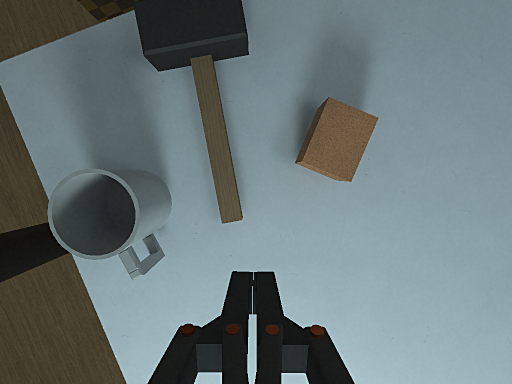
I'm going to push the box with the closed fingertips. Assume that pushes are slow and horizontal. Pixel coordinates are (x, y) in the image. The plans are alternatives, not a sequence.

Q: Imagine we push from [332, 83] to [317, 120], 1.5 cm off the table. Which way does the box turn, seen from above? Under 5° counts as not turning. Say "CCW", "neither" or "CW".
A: CCW

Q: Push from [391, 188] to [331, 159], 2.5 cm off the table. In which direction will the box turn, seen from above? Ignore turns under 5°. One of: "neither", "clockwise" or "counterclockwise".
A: clockwise

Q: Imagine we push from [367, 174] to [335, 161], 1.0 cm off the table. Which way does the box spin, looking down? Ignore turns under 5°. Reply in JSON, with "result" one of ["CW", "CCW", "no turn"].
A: {"result": "CW"}
